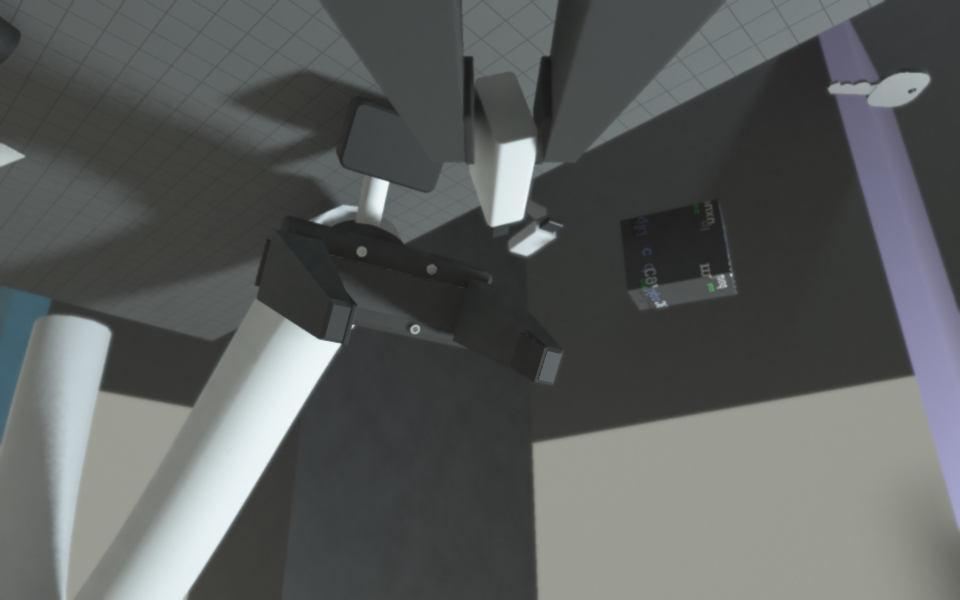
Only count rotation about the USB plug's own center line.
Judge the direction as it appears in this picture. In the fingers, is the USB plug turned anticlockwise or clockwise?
Anticlockwise
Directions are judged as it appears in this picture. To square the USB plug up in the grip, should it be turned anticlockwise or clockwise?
Clockwise
